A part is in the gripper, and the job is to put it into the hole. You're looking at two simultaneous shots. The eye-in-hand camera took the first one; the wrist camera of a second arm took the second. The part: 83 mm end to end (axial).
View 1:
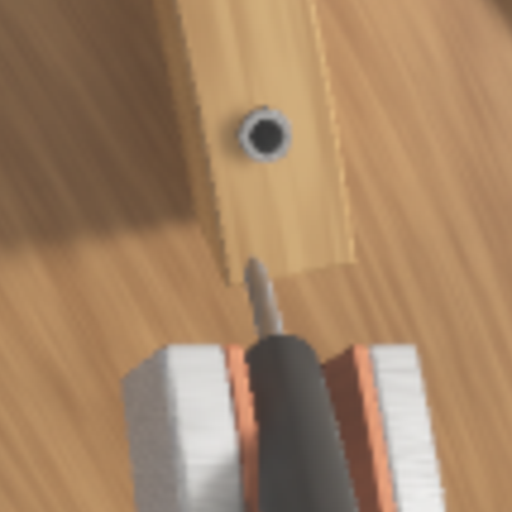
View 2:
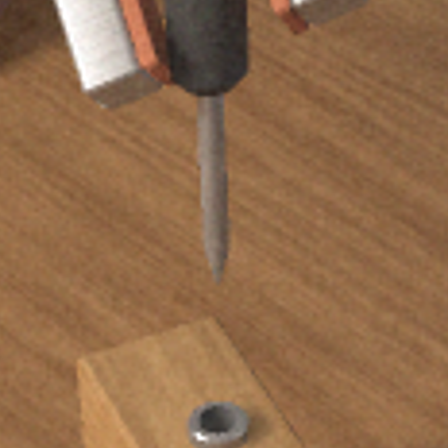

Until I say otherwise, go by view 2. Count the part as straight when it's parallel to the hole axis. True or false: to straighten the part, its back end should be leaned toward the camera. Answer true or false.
true
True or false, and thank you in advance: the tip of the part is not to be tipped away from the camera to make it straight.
False
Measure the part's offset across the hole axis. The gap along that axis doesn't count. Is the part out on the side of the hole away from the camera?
Yes
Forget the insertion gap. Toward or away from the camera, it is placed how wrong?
Too far away from the camera
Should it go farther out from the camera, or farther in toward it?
Farther in toward the camera, 16.3 mm.
